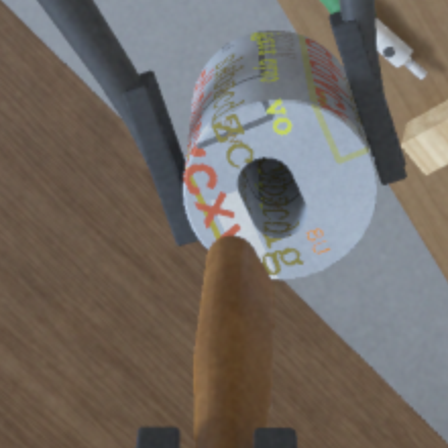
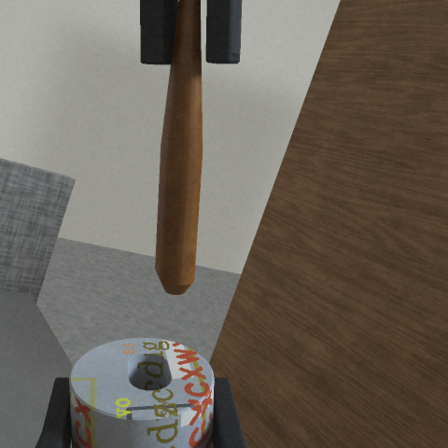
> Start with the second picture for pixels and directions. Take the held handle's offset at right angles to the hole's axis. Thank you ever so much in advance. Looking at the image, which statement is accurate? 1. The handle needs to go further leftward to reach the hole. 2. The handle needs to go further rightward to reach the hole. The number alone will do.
1
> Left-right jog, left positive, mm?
7 mm
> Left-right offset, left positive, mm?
-7 mm
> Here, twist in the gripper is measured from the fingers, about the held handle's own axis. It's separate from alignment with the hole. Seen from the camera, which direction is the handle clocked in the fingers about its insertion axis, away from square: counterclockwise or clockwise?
counterclockwise
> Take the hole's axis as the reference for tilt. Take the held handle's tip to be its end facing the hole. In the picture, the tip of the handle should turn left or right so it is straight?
right
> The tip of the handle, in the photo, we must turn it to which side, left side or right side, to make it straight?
right
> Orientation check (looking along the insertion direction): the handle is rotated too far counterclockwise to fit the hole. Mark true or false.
True
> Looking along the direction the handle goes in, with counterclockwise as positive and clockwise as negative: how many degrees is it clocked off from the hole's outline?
4°
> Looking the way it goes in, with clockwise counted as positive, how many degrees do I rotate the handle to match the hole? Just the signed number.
+4
